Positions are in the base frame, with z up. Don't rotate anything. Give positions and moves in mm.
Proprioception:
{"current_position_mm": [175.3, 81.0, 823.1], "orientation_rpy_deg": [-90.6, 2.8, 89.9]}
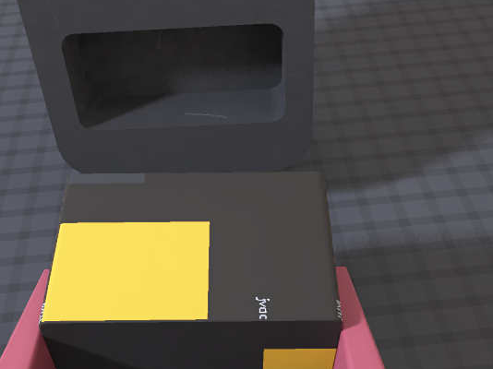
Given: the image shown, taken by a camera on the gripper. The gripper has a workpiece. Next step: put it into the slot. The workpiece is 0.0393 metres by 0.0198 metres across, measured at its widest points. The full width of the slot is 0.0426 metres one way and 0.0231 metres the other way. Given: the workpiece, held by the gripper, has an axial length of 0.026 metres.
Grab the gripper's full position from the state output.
[175.3, 81.0, 823.1]
